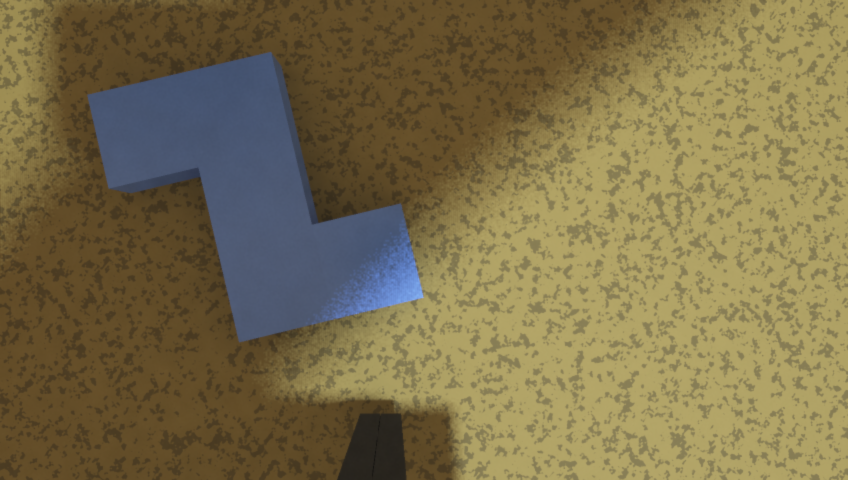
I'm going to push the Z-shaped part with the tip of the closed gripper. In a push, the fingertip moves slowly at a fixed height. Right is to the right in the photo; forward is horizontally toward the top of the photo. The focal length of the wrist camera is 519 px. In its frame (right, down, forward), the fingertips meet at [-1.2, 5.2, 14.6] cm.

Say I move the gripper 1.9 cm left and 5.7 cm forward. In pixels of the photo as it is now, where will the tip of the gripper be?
[315, 222]

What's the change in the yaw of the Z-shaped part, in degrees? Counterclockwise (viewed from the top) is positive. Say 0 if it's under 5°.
10

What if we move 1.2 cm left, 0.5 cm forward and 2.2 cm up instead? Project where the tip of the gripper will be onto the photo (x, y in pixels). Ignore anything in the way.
[322, 435]

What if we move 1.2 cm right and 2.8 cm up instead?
[425, 463]
